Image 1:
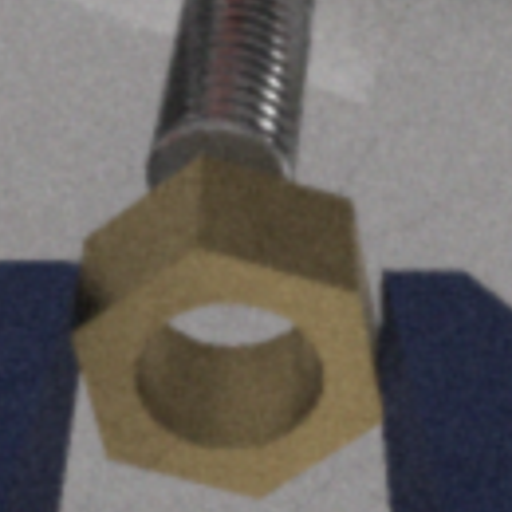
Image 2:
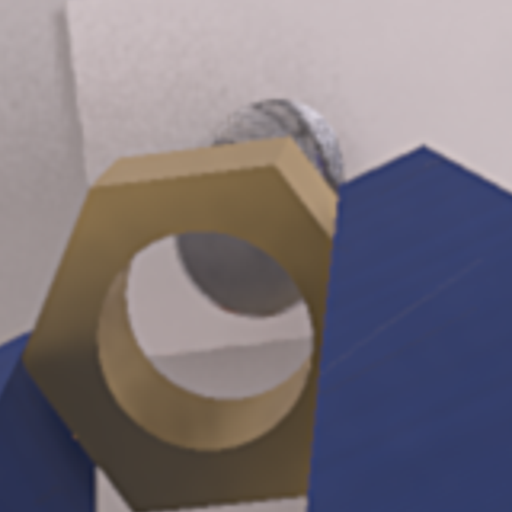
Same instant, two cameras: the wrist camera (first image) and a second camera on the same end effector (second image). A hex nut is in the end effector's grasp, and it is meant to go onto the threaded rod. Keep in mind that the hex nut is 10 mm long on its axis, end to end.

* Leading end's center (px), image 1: [232, 277]
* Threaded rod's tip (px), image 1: [218, 185]
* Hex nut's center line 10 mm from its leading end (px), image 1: [229, 376]
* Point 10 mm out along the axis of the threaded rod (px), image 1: [203, 273]
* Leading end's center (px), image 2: [225, 298]
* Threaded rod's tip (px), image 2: [256, 233]
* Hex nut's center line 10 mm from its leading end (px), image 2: [204, 339]
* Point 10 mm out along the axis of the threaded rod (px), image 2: [249, 256]
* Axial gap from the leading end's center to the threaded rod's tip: 11.8 mm
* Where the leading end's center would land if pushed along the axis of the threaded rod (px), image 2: [235, 267]
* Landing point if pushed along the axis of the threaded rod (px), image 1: [247, 173]
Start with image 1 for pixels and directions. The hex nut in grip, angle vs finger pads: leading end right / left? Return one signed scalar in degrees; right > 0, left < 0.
0
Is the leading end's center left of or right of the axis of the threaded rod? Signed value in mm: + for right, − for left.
+2.1
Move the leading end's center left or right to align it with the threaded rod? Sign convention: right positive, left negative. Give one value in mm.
-2.1
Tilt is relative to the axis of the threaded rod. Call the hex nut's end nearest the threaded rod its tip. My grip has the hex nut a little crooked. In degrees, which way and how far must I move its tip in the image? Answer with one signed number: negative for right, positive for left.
-5°
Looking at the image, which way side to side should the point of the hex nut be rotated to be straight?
Right
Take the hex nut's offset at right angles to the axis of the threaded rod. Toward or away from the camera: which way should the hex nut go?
Away from the camera
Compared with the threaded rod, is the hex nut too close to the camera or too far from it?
Too close
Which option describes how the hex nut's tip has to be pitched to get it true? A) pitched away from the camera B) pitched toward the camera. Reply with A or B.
B
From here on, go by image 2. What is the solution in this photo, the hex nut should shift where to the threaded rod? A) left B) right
B
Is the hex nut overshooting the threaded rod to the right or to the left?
left
